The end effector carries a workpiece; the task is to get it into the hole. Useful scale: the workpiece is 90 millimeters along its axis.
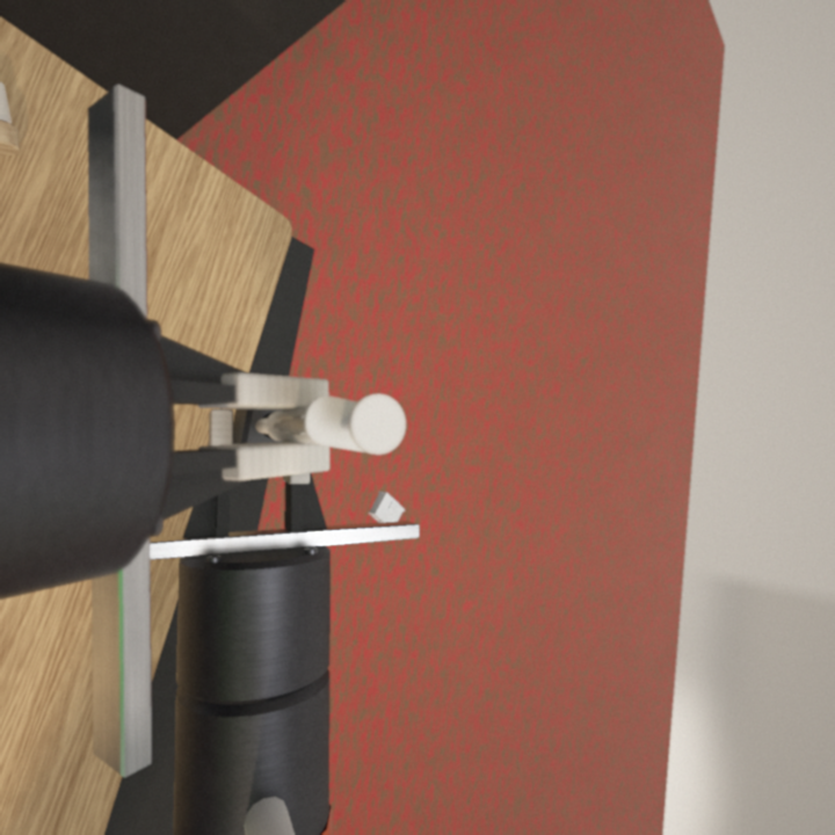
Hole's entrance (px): (273, 425)
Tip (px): (262, 426)
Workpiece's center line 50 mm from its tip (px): (310, 425)
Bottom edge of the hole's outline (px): (273, 438)
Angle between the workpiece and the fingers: 65°
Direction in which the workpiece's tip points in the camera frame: [-0.49, 0.02, 0.87]
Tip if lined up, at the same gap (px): (275, 425)
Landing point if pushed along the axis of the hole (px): (261, 426)
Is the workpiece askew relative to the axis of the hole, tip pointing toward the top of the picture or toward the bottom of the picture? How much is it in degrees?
Up, 2°
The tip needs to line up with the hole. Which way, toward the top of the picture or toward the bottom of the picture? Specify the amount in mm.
Up, 0.4 mm
